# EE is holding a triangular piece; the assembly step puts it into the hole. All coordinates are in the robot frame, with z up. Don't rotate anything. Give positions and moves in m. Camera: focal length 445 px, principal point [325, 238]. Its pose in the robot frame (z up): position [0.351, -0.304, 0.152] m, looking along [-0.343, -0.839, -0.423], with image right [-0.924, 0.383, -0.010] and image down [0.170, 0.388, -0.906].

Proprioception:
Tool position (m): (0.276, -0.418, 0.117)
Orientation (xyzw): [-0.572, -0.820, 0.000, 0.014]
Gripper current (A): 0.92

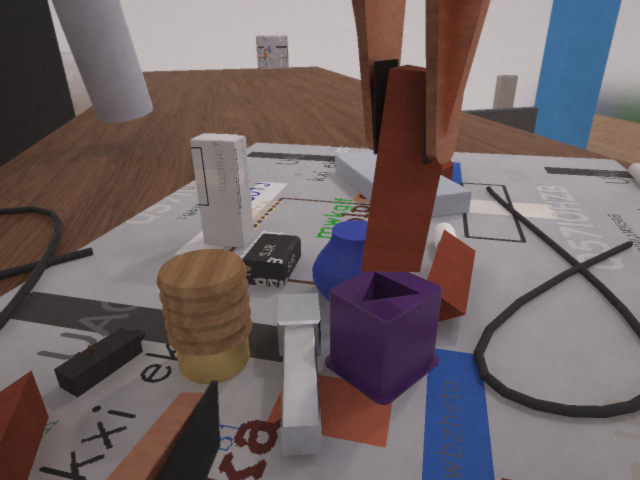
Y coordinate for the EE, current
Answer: -0.418
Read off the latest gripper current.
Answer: 0.92 A
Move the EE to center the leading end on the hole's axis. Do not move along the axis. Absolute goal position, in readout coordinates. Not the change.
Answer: (0.274, -0.420, 0.117)
